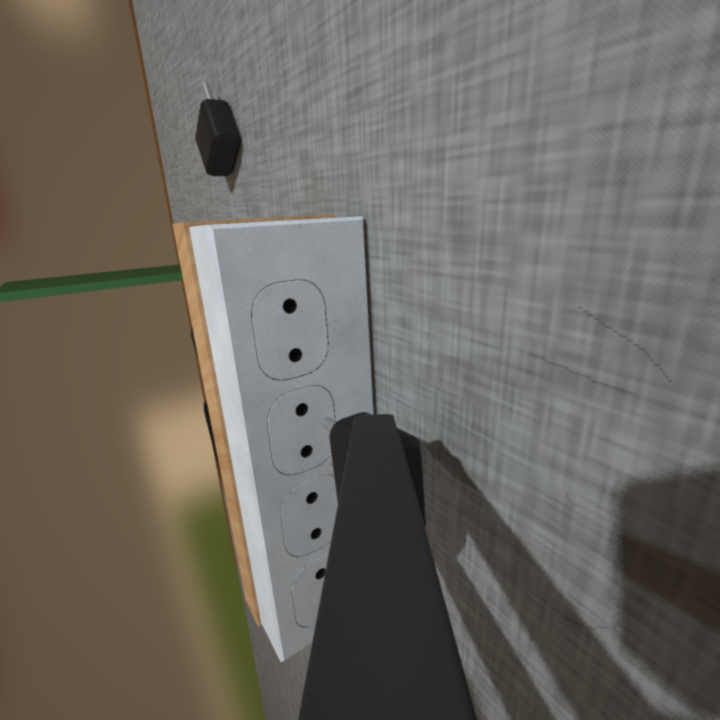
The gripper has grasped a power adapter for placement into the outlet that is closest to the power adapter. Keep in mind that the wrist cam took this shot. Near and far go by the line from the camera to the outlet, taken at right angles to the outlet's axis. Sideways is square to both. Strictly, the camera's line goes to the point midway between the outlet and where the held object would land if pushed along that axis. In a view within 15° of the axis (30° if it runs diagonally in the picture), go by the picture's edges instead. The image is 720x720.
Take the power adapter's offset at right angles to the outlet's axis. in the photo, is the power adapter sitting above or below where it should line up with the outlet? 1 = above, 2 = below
1
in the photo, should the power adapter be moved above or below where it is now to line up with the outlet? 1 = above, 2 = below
2
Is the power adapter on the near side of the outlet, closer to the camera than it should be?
No
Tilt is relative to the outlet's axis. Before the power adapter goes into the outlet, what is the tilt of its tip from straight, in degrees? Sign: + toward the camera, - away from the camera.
-4°
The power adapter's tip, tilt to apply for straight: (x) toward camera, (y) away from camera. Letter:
x
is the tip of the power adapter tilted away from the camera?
yes
